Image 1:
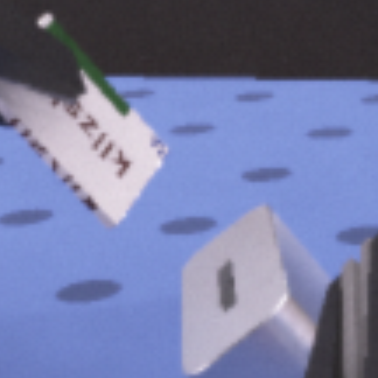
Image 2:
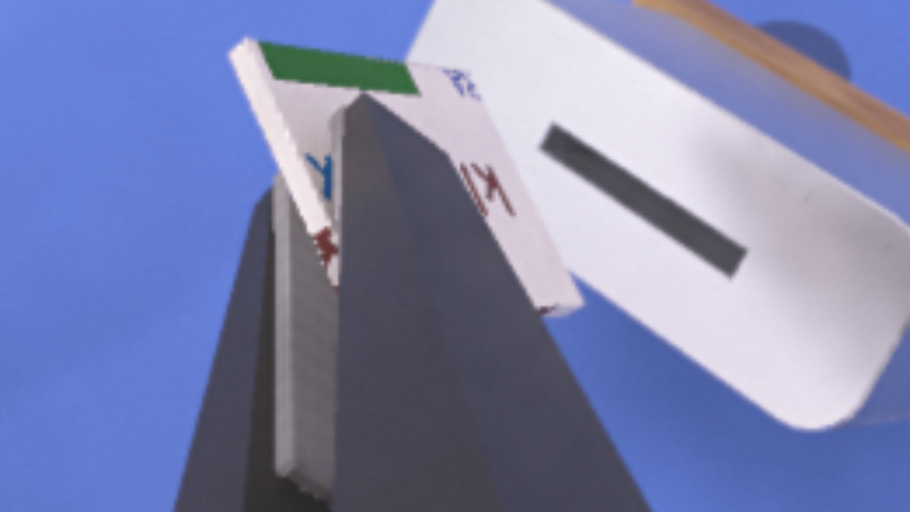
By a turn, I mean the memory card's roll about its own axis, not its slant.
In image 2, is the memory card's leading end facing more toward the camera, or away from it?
away
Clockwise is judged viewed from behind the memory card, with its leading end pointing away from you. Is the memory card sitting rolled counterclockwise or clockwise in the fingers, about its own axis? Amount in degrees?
clockwise, 12°
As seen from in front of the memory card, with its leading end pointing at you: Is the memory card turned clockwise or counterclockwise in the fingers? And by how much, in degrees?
counterclockwise, 12°
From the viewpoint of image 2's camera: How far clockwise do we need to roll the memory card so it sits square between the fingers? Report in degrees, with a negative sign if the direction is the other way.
-12
